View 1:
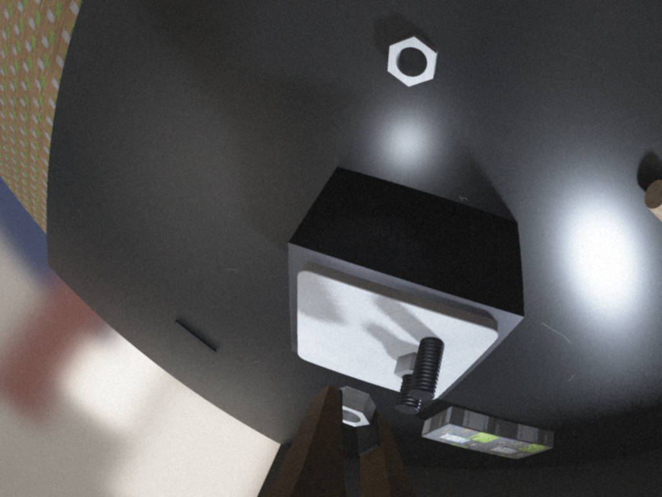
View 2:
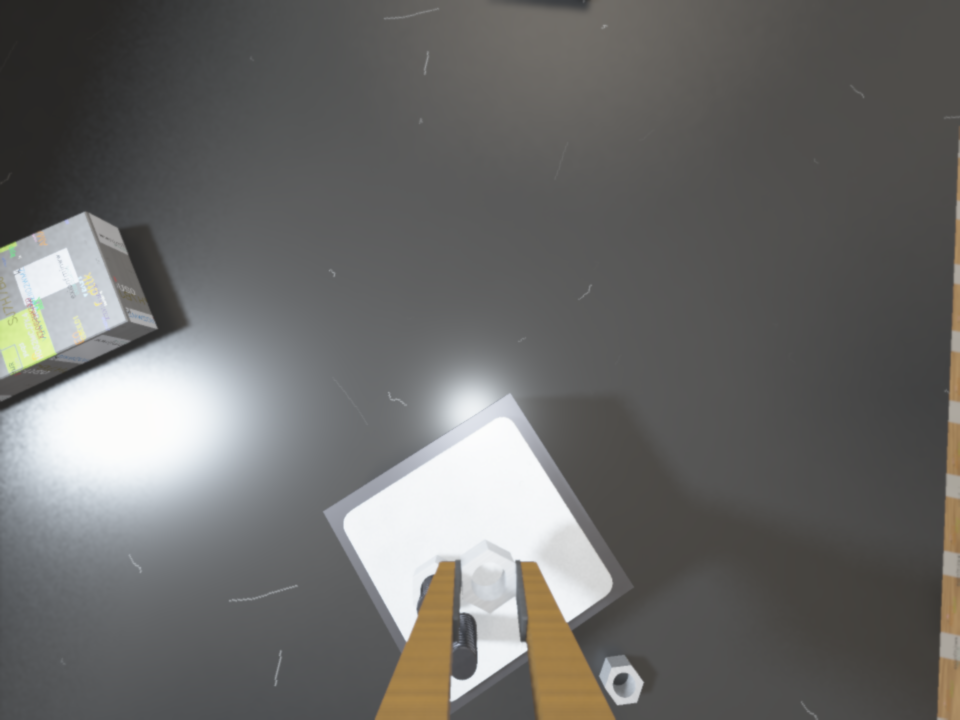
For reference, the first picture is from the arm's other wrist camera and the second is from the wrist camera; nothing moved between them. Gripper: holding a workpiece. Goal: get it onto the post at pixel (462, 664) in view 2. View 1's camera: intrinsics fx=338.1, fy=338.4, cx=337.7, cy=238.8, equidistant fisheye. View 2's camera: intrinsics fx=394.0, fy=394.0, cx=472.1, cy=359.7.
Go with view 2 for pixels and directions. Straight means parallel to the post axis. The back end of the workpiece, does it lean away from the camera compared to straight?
Yes

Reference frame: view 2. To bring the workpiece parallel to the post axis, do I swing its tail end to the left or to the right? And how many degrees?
Left, 5°

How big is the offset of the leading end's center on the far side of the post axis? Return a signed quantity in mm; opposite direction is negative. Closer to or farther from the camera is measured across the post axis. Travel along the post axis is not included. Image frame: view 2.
-28

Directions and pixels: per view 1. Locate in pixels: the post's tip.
(420, 395)

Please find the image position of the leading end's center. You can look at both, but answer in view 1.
(354, 398)

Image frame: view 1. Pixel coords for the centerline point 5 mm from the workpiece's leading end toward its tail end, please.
(350, 408)

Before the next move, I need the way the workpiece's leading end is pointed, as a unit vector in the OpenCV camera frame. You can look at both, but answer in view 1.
[0.35, -0.56, 0.75]

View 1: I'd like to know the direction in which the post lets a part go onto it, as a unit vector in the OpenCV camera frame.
[0.32, -0.66, 0.68]

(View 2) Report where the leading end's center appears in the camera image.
(485, 568)

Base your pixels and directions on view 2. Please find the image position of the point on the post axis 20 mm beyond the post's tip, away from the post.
(460, 712)

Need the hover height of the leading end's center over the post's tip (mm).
1 mm

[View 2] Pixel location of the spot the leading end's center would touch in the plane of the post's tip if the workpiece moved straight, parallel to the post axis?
(485, 566)

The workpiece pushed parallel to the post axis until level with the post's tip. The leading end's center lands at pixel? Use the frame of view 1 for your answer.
(355, 395)
